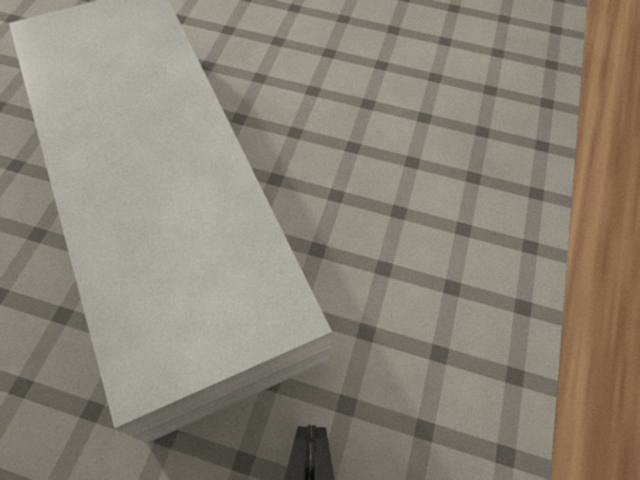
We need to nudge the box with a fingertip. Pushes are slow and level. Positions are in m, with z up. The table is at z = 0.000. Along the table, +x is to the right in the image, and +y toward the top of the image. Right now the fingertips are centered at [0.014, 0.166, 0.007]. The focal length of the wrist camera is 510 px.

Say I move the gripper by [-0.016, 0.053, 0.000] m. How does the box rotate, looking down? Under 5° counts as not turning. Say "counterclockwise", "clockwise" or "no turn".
counterclockwise

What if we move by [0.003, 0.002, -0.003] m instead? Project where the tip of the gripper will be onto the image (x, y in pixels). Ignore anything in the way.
[322, 440]

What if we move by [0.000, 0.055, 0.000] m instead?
[312, 268]

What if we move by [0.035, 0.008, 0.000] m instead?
[433, 416]

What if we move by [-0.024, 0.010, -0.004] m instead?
[230, 412]
